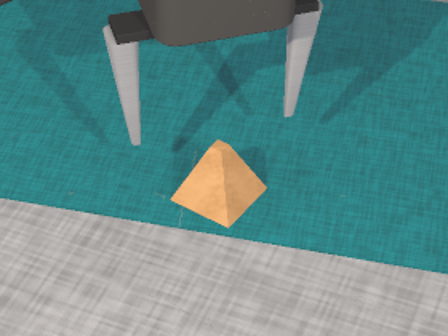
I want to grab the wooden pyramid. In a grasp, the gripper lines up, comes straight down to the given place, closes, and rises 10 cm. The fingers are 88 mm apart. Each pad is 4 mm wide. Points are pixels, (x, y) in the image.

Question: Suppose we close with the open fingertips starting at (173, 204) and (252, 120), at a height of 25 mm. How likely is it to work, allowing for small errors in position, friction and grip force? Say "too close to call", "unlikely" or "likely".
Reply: likely
